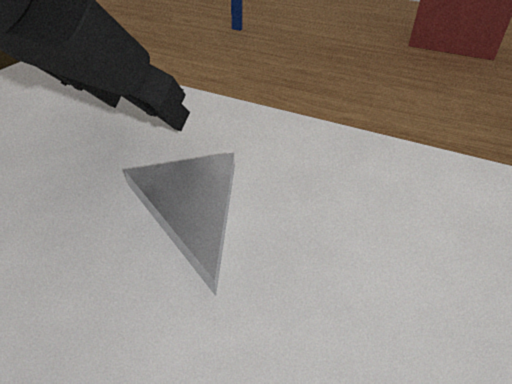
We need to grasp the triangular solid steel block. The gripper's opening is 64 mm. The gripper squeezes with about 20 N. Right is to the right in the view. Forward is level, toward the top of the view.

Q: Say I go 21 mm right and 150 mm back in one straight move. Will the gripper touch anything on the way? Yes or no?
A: Yes
